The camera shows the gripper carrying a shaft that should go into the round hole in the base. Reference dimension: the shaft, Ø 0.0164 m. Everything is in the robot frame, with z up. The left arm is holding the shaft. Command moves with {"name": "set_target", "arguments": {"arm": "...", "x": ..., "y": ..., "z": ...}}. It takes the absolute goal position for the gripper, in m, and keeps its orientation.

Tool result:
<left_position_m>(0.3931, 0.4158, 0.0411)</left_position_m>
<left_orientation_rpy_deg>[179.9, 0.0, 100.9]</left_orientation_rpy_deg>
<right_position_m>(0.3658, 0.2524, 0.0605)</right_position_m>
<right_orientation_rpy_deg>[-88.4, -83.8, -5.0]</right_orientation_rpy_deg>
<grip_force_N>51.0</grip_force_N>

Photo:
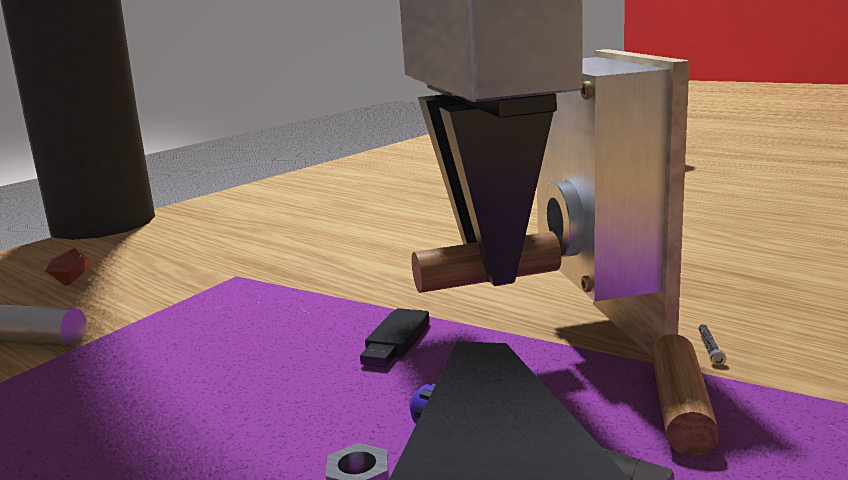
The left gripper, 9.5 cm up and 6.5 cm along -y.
{"name": "set_target", "arguments": {"arm": "left", "x": 0.3931, "y": 0.3508, "z": 0.1361}}

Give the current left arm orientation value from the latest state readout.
[179.9, 0.0, 100.9]
